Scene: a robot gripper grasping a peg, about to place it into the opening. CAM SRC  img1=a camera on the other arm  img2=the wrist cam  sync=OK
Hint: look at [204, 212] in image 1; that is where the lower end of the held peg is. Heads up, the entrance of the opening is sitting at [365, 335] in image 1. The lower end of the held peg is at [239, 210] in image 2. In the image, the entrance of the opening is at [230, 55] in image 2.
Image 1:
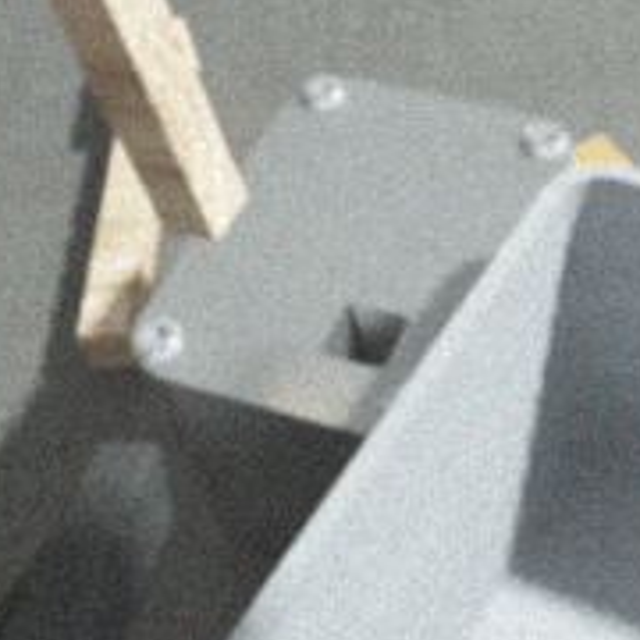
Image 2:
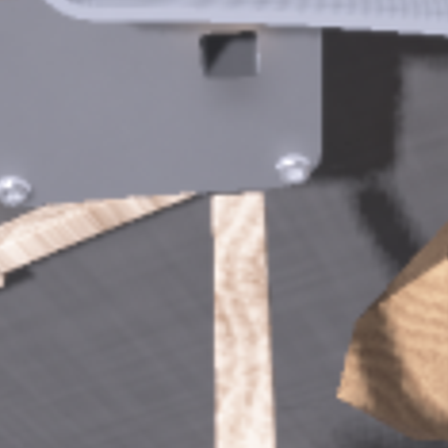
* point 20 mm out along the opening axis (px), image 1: [340, 239]
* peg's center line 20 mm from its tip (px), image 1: [151, 97]
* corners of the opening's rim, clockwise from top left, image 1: [348, 301], [412, 317], [383, 370], [317, 353]
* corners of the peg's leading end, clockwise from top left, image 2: [212, 196], [264, 193], [266, 225], [216, 228]
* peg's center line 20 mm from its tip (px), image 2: [242, 301]
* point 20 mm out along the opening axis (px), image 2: [232, 126]
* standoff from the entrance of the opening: 18.9 mm
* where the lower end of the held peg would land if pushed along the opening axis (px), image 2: [237, 142]
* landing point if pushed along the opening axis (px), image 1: [236, 302]

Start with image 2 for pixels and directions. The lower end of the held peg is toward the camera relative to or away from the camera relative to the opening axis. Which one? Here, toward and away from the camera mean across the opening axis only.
away

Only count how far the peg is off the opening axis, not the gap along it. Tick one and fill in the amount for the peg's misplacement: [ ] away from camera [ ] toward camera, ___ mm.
Away from camera, 20.9 mm

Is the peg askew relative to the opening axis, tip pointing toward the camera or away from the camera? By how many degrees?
toward, 5°

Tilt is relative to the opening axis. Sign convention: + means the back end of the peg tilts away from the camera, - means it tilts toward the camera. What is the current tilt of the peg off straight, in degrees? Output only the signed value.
+5

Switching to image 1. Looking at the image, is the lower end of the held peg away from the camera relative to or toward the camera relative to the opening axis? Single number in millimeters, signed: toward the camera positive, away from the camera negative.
-13.2

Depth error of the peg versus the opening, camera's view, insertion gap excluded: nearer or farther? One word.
farther

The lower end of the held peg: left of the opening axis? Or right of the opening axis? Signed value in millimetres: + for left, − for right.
16.3

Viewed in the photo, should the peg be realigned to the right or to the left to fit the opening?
Right
